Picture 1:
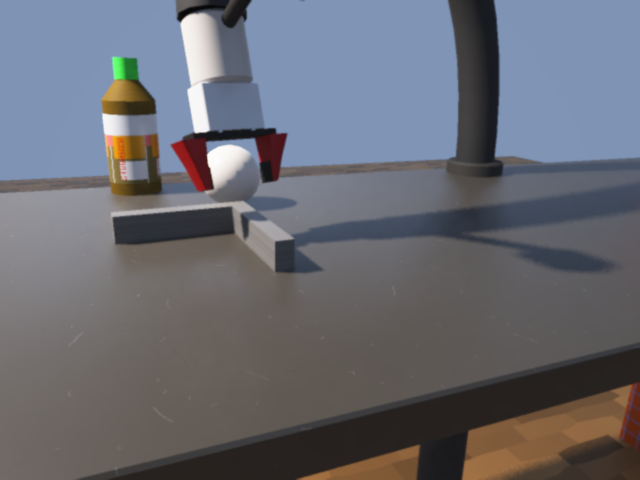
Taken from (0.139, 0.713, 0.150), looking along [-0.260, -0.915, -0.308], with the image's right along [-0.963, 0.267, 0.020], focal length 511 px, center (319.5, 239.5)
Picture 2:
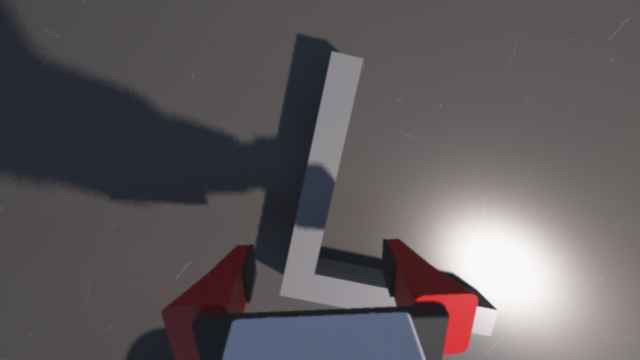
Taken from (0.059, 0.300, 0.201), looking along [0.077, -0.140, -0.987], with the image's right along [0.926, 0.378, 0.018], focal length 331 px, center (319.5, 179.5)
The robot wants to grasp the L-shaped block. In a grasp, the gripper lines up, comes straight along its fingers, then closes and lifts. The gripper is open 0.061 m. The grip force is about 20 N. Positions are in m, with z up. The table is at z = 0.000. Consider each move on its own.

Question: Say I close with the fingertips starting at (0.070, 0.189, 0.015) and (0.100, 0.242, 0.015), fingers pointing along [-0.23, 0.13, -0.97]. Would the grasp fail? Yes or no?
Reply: No

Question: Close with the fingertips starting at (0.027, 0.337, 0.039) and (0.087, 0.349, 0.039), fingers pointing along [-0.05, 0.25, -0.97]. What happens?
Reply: The fingers miss it, and close on air.

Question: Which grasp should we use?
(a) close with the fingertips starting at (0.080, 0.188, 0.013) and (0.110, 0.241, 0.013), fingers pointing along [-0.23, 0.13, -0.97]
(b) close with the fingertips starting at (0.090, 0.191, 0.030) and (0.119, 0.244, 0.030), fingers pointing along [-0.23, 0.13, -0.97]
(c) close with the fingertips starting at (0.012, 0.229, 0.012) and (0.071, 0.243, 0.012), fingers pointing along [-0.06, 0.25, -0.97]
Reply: (a)

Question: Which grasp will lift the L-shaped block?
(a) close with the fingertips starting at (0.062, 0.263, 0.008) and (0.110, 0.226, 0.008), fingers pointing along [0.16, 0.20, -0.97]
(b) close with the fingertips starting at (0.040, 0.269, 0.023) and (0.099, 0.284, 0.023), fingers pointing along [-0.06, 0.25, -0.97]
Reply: (b)

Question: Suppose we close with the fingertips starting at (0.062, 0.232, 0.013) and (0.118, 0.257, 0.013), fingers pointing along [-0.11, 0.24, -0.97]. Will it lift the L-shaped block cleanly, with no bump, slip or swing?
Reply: Yes

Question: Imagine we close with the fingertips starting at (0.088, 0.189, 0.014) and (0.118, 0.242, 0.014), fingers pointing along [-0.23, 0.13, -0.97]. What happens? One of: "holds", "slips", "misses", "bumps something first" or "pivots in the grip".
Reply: holds

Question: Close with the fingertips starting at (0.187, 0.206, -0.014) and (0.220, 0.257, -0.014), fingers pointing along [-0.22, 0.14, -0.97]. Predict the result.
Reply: A finger hits the table on the way in.
